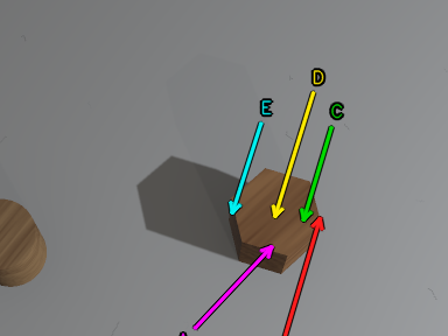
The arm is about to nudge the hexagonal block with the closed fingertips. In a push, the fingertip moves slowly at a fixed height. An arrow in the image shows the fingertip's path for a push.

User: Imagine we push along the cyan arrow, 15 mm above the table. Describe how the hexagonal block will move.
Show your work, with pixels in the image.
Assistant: The push goes from (261, 123) to (232, 212).
In the image, it goes mostly down.
The center of mass is at (273, 222).
The push's line passes left of the center of mass.
Pushing down, left of the center of mass, turns it counterclockwise.
Answer: It slides, and turns counterclockwise by about 20° (seen from above).
